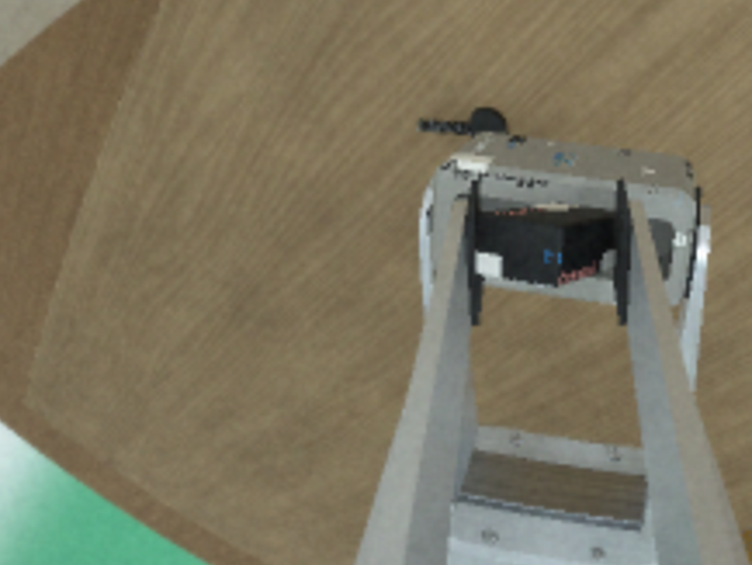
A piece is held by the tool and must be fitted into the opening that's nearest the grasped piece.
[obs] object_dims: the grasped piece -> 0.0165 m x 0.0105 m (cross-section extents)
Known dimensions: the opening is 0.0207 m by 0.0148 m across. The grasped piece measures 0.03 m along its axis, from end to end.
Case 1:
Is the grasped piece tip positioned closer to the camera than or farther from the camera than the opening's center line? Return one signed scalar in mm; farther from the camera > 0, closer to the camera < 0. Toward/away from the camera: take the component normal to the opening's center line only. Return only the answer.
-4
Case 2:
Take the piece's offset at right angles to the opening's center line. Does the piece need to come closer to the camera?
No.
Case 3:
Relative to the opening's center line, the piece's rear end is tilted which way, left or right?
left
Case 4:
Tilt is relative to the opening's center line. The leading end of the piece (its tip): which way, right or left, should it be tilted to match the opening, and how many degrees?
Left, 20°
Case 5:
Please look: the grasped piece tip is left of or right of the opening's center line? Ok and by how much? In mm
7 mm left
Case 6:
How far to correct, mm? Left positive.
-7 mm
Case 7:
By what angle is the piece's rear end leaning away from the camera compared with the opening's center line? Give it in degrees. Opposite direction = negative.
-8
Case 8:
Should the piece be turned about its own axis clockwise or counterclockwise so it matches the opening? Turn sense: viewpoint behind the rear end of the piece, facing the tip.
clockwise
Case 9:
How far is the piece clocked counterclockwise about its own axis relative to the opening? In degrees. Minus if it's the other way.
4
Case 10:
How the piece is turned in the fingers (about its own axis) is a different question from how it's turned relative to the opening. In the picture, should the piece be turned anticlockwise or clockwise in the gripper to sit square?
anticlockwise
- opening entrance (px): (622, 248)
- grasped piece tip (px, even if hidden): (589, 233)
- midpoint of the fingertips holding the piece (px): (548, 231)
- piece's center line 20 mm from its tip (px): (543, 243)
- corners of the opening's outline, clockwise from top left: (576, 208), (677, 221), (668, 287), (569, 274)
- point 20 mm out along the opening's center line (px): (613, 286)
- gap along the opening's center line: 7 mm
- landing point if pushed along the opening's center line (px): (593, 222)
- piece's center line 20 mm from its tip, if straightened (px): (576, 271)
